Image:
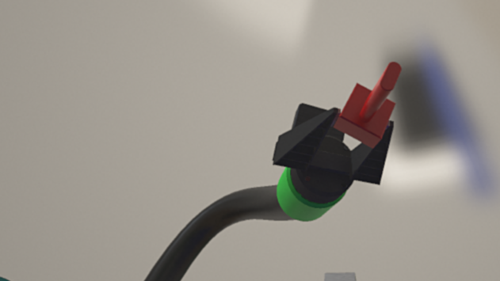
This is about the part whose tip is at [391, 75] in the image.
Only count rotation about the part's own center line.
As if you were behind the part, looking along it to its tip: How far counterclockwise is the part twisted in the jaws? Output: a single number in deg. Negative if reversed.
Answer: 19.7
